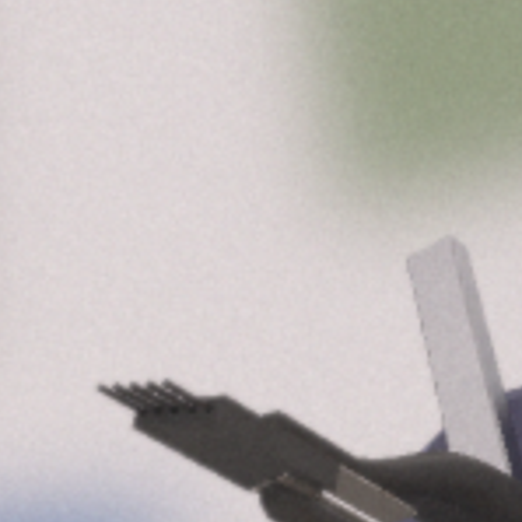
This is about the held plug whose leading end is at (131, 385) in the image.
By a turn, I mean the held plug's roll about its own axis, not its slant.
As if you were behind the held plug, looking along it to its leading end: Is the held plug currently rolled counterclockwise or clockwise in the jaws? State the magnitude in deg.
counterclockwise, 22.4°

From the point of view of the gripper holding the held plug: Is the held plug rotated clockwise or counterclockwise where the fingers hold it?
counterclockwise

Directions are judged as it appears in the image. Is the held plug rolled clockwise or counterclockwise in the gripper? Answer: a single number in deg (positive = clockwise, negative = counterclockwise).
22.4
